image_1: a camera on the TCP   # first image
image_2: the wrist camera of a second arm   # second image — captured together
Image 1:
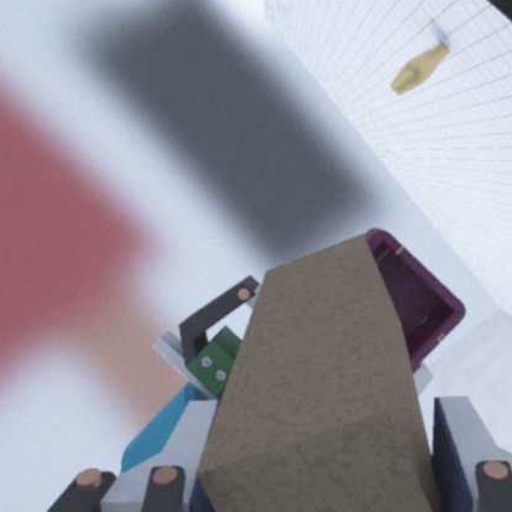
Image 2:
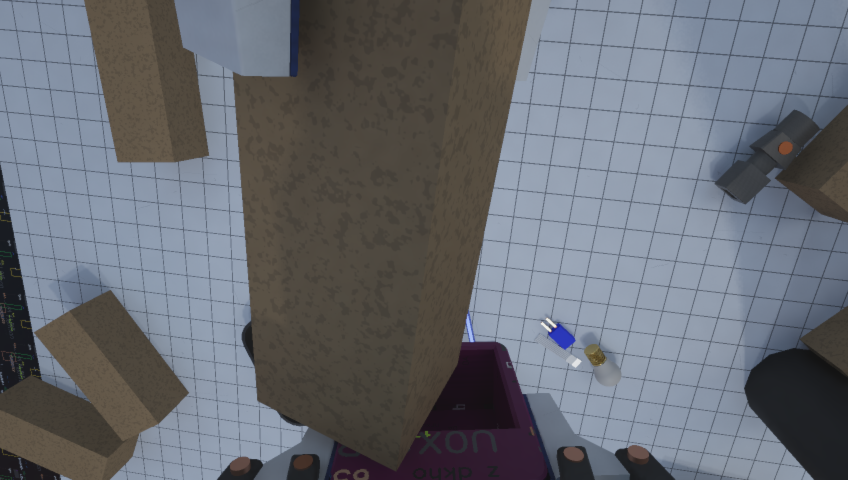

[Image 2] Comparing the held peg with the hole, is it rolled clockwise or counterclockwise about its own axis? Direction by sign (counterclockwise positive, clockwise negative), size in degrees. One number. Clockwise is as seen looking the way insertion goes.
-24
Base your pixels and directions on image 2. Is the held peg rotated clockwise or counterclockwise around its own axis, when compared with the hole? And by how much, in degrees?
Clockwise, 24 degrees
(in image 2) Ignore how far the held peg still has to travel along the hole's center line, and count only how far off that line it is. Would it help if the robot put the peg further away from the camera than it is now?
Yes
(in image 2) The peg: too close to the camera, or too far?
Too close
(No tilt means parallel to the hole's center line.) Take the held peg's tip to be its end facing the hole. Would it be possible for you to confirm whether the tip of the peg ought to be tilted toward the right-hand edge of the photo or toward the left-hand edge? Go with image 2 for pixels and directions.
It ought to be tilted toward the right-hand edge.
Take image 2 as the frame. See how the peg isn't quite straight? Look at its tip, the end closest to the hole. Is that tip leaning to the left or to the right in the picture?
Left
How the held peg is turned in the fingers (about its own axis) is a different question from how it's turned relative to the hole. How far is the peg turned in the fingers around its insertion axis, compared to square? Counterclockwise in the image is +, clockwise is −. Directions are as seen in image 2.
22°
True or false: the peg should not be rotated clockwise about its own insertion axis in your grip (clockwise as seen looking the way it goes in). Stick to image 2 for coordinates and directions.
False
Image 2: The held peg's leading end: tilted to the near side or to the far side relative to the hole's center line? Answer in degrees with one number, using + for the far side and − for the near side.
13
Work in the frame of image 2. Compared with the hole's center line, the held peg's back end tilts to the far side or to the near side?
Near side
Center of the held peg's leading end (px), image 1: (334, 297)
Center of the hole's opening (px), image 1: (384, 312)
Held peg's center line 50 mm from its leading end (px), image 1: (332, 363)
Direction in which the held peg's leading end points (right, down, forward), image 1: [0.04, -0.28, 0.96]
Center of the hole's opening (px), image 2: (436, 382)
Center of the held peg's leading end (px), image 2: (365, 381)
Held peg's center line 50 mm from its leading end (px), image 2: (378, 224)
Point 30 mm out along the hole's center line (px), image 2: (432, 292)
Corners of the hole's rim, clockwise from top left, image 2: (376, 350), (493, 346), (516, 425), (359, 430)
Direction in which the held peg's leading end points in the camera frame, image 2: [-0.12, 0.88, 0.47]
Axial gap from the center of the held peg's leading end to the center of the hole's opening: 7.3 mm
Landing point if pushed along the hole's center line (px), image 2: (367, 403)
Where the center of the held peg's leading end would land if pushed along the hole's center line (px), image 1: (333, 294)
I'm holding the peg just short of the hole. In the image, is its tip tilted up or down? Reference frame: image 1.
Up
